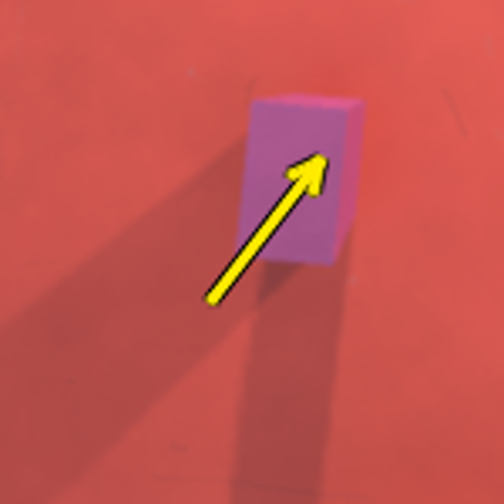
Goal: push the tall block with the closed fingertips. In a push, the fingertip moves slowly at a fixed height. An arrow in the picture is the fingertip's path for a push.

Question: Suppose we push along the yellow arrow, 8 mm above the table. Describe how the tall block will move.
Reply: It slides along with almost no turn.
